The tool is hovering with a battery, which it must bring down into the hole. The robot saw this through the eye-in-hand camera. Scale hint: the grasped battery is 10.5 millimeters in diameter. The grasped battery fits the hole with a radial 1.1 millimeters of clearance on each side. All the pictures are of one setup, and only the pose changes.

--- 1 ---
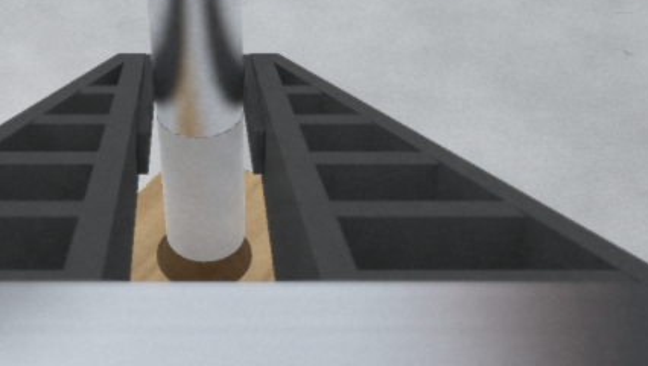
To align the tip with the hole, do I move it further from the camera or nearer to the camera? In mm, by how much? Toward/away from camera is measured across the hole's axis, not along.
3.0 mm nearer
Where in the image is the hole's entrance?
(204, 254)
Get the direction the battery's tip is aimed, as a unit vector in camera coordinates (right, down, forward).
[0.05, 0.78, 0.62]
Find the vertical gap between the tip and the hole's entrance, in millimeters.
0.7

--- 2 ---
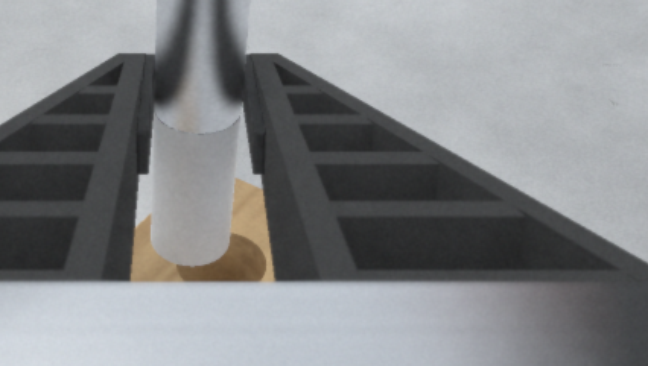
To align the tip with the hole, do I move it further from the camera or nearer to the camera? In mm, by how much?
3.7 mm further
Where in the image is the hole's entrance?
(221, 262)
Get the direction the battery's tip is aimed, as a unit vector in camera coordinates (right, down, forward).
[-0.04, 0.82, 0.58]
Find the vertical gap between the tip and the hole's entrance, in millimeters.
7.7

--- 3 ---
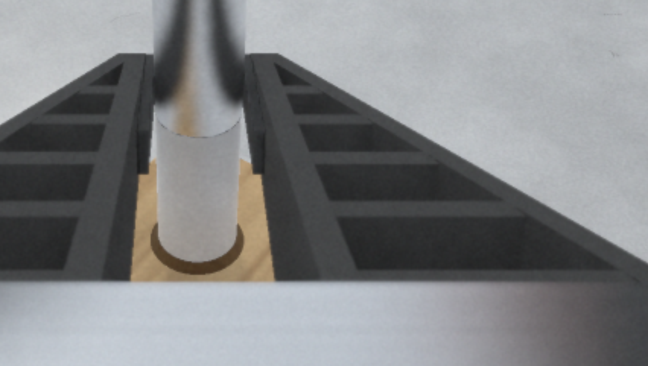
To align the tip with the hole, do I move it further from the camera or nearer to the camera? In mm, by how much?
0.0 mm
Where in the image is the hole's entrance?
(197, 239)
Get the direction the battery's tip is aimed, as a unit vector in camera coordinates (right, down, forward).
[0.00, 0.78, 0.62]
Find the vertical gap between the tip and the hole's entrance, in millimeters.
0.9

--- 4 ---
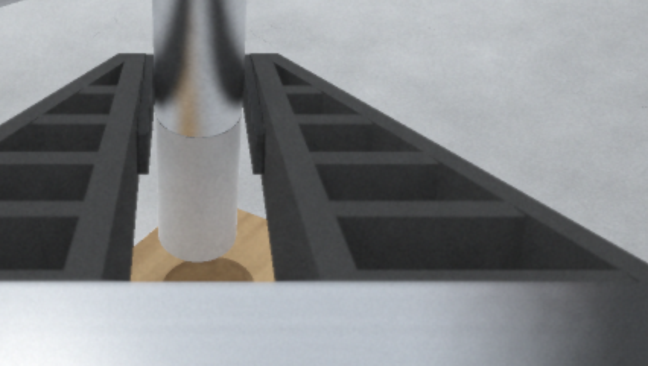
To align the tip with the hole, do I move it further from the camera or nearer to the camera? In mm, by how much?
2.2 mm nearer
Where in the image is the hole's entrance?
(207, 286)
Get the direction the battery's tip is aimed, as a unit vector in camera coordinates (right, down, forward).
[0.00, 0.78, 0.62]
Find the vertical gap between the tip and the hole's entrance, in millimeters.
7.2

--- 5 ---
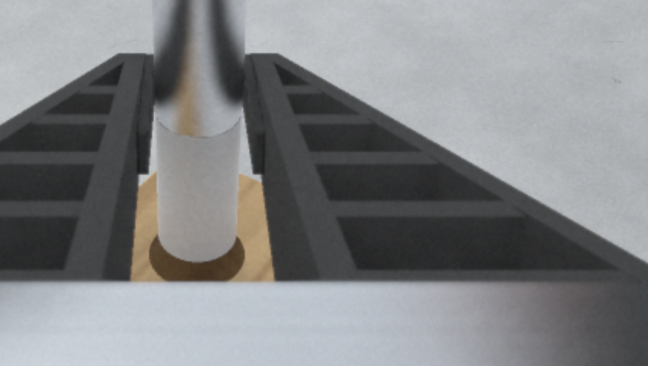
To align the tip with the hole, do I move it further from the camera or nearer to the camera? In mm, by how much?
3.2 mm nearer
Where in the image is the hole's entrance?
(196, 253)
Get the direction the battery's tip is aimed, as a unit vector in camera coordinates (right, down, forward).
[0.00, 0.78, 0.62]
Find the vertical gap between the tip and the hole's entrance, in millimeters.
0.3

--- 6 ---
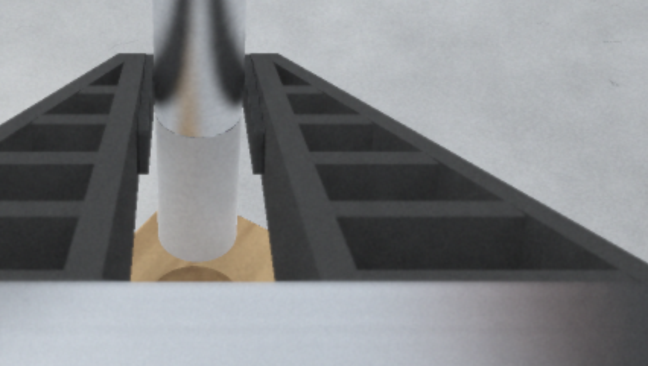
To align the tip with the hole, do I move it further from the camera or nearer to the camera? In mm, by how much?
5.4 mm nearer
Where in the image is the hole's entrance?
(194, 301)
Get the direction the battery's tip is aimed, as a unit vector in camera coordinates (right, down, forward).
[0.00, 0.78, 0.62]
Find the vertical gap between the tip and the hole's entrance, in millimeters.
7.3

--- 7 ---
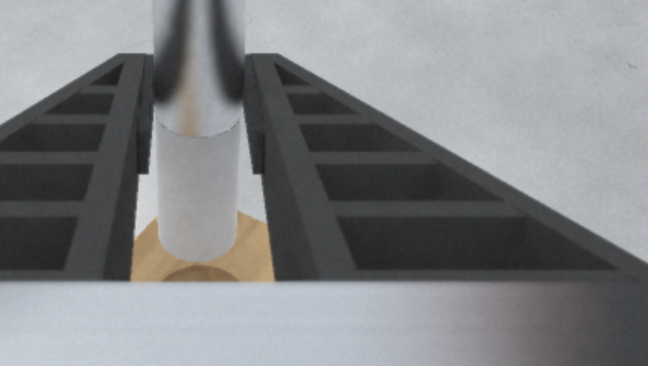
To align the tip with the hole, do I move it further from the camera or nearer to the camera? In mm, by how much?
5.0 mm nearer
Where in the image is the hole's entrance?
(199, 300)
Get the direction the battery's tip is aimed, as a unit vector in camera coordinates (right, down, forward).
[0.00, 0.78, 0.62]
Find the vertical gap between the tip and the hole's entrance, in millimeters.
7.7

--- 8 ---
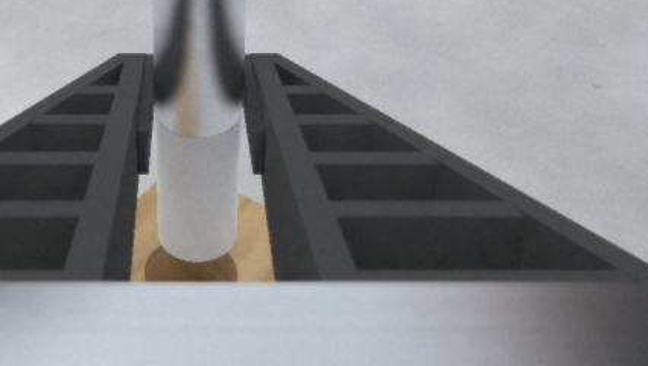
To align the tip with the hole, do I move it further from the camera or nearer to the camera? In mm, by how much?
2.5 mm nearer
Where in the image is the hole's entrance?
(191, 272)
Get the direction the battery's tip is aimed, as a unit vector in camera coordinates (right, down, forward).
[0.00, 0.78, 0.62]
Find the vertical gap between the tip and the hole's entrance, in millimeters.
4.8
